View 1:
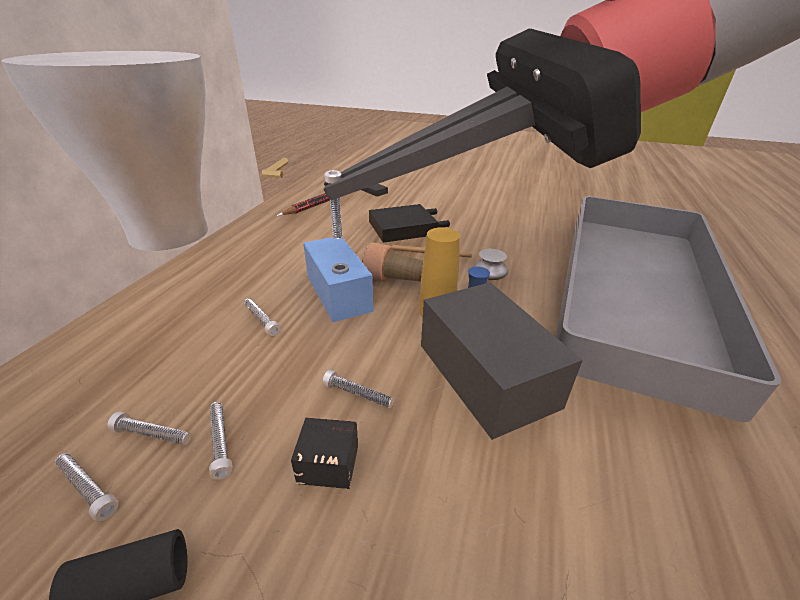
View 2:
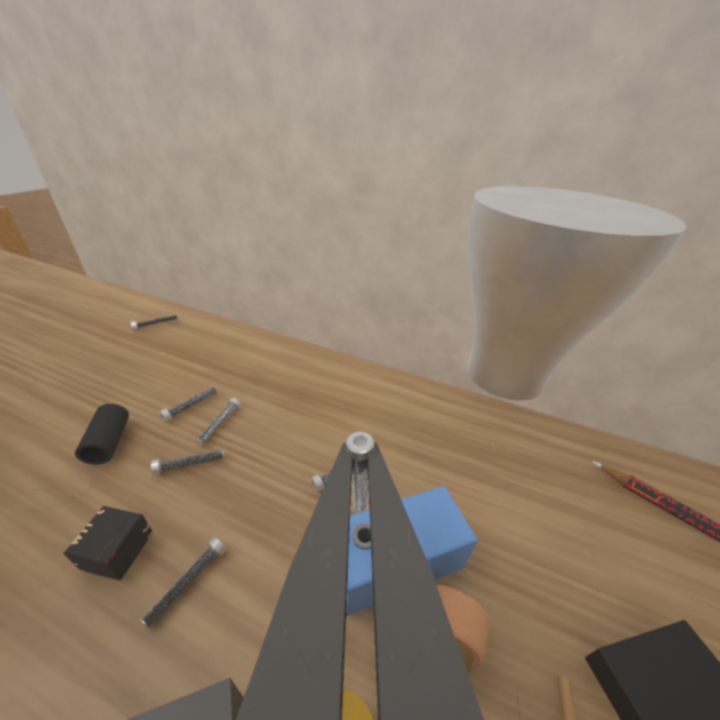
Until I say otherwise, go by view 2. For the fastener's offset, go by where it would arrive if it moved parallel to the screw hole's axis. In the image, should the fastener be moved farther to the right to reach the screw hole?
Yes
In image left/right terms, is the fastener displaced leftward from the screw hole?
Yes
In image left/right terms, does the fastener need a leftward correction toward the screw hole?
No
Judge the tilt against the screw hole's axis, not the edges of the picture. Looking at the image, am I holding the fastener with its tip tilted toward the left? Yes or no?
No
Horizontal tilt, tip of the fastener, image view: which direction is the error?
Right
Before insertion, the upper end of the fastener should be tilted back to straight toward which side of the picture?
Right
